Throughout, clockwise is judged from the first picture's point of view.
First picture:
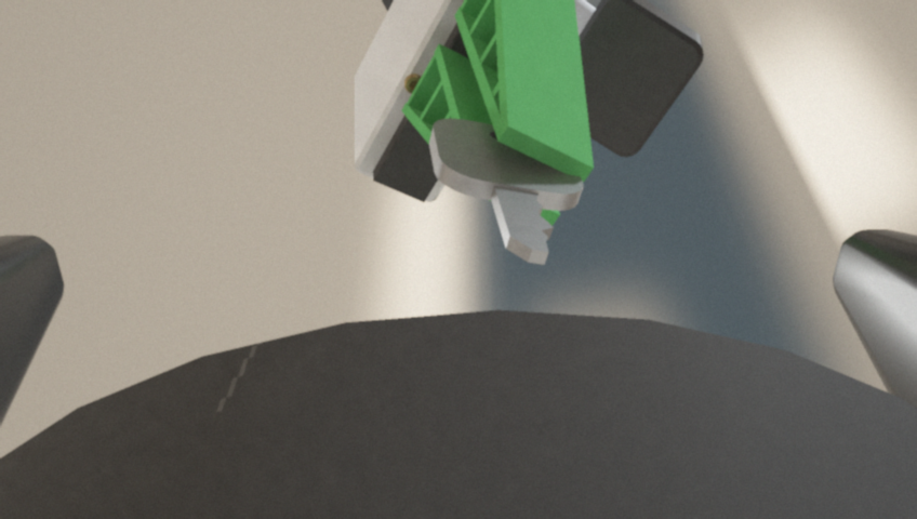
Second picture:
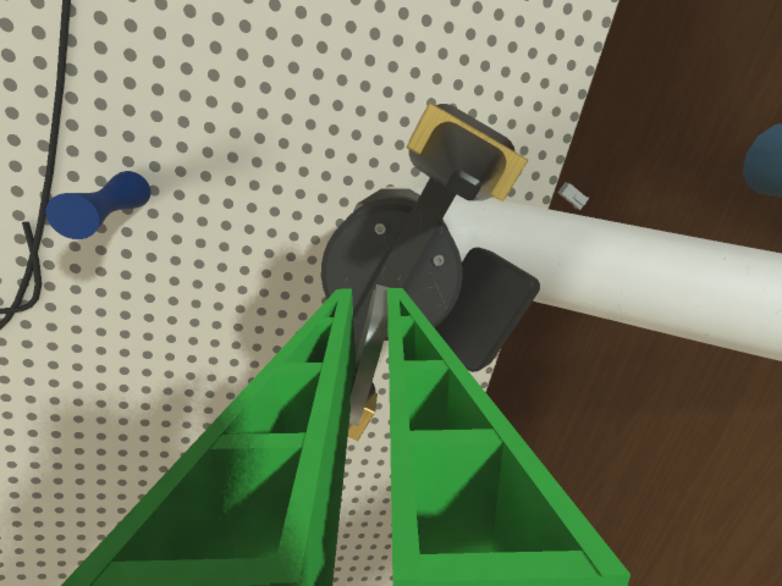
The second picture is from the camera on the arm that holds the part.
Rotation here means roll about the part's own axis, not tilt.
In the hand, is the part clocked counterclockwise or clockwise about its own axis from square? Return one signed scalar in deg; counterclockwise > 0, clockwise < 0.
+16

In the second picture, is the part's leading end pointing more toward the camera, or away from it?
Away
